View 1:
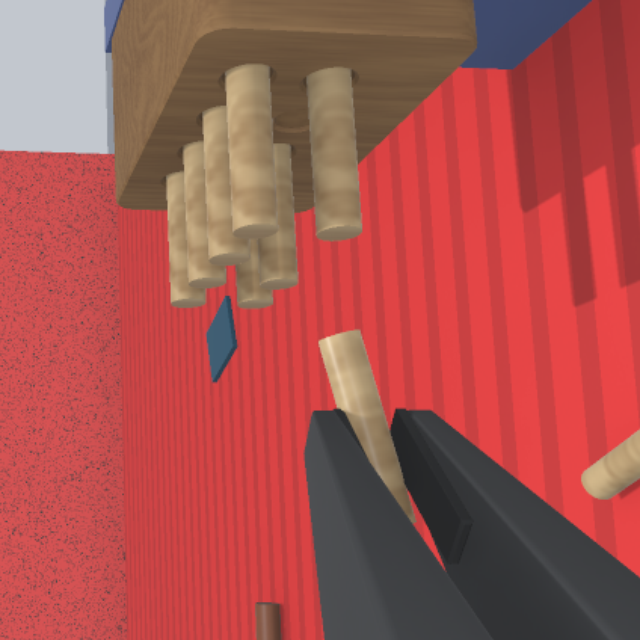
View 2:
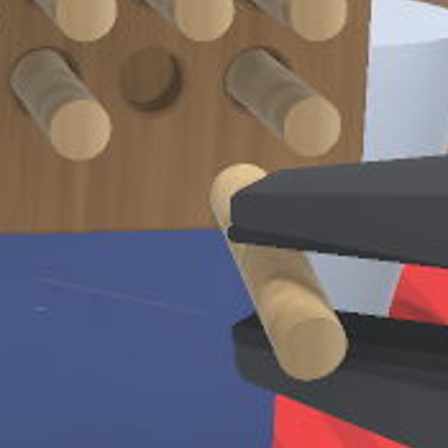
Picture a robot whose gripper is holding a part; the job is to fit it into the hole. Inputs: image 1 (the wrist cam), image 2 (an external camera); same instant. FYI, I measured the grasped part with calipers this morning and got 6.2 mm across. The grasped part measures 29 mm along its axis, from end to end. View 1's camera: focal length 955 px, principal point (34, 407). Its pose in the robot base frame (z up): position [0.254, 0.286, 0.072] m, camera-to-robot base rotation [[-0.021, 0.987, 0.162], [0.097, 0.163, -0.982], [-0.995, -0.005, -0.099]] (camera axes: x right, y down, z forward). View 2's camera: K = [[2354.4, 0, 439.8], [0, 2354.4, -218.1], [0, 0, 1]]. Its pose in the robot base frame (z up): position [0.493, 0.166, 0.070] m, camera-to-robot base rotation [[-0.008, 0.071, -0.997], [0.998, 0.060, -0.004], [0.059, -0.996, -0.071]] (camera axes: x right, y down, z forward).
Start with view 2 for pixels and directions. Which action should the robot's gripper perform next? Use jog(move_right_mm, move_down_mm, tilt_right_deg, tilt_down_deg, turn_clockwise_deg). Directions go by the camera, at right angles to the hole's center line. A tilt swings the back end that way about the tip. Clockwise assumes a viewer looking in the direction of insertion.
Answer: jog(-1.4, -3.7, 1, -13, 0)
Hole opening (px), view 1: (298, 120)
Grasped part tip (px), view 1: (338, 336)
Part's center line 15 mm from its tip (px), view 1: (367, 433)
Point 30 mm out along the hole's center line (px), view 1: (309, 305)
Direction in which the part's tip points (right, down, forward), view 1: [-0.23, -0.96, 0.14]
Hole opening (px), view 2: (153, 82)
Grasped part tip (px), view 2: (240, 192)
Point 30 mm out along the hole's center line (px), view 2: (214, 144)
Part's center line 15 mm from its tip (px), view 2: (275, 268)
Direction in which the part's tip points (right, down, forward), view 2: [-0.29, -0.31, 0.91]
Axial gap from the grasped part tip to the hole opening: 35.1 mm
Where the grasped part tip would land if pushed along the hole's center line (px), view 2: (166, 113)
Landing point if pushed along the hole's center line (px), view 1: (324, 116)
